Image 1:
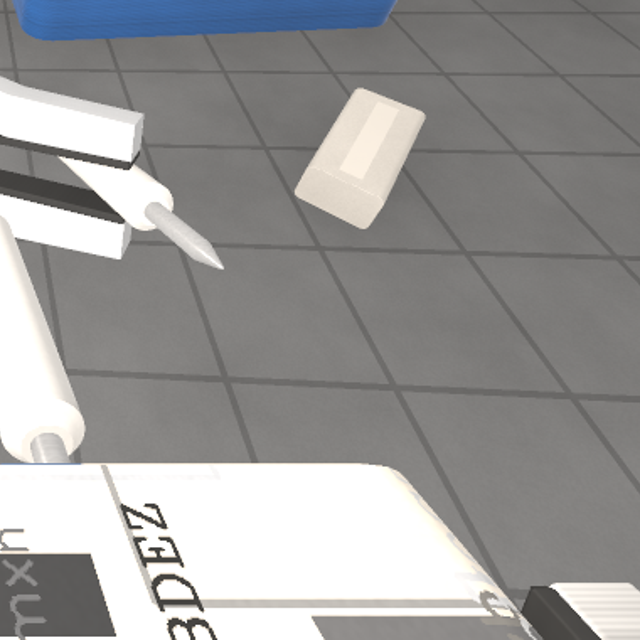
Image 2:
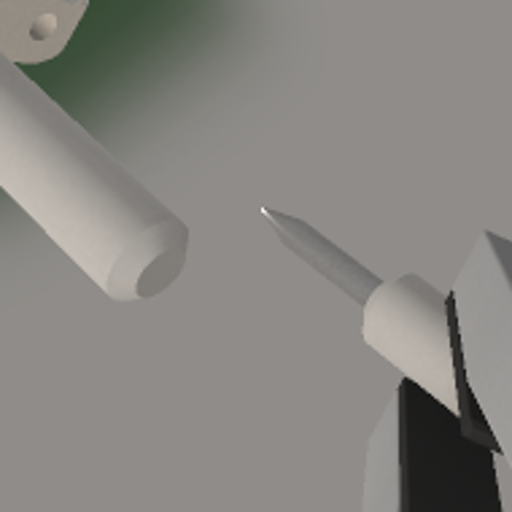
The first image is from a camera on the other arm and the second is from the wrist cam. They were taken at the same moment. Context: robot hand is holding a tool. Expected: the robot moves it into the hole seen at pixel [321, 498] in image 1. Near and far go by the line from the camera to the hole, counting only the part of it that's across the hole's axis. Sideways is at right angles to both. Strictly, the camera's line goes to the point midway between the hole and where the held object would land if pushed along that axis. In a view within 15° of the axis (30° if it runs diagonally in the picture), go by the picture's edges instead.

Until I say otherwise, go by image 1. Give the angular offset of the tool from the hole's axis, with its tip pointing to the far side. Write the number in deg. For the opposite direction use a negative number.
-1.1
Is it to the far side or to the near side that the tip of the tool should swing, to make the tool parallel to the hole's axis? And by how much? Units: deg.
Far side, 1.1°
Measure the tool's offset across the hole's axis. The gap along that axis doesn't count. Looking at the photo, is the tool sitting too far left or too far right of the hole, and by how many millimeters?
Too far right, 8.1 mm
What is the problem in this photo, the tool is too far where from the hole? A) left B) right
B
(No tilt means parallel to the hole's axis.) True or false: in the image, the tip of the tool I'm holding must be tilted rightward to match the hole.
False
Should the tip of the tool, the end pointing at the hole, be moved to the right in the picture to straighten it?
No
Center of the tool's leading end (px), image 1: (222,268)
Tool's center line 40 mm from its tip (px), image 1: (112,177)
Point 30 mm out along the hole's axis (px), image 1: (193,314)
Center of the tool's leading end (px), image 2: (263,209)
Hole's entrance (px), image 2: (43,27)
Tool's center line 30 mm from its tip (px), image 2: (428,336)
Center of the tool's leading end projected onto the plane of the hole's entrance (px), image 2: (81,46)
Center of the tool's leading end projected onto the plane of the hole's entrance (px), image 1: (406,485)
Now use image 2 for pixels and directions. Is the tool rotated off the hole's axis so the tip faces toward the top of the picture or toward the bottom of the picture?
Down
